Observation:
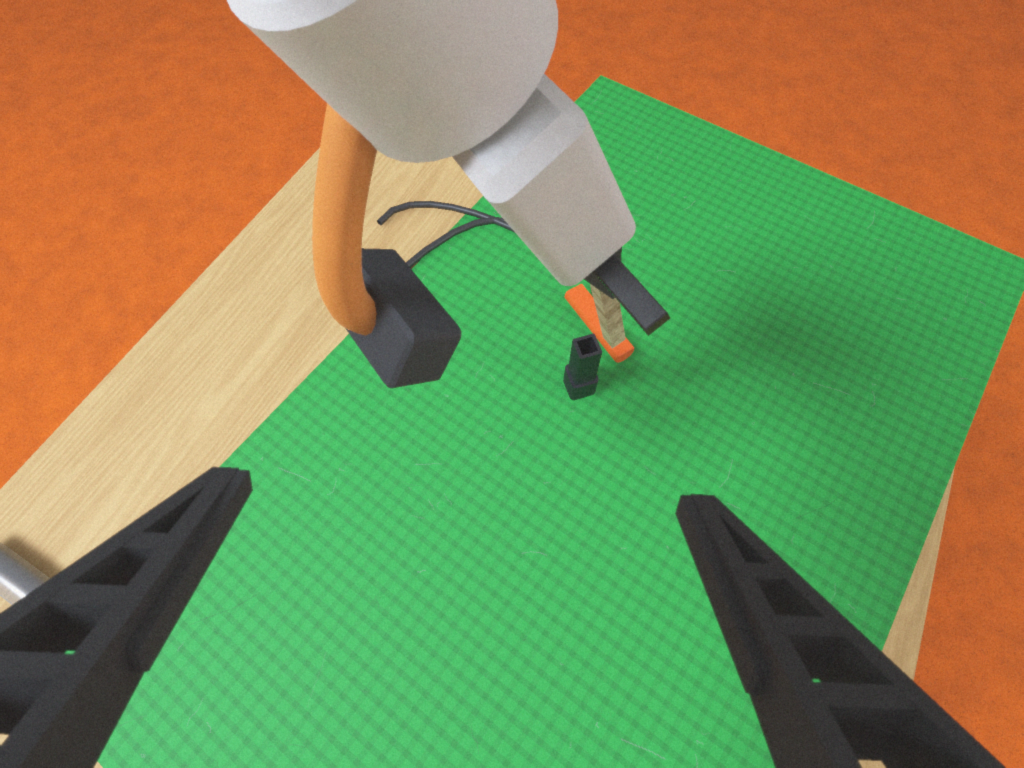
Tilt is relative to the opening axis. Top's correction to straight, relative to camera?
9° away from the camera.
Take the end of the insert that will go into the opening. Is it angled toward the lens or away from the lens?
Away from the lens
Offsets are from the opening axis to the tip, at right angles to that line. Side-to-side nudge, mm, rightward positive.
-14.0 mm
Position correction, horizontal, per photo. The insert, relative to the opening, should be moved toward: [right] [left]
Left
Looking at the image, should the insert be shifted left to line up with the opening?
Yes
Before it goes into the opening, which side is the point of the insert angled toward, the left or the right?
It's angled toward the right.
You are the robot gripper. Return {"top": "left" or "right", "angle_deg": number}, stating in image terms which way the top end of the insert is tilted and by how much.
{"top": "left", "angle_deg": 12}
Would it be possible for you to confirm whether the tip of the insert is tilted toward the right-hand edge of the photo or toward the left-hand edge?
It is tilted toward the right-hand edge.
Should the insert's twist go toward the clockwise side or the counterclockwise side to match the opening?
clockwise
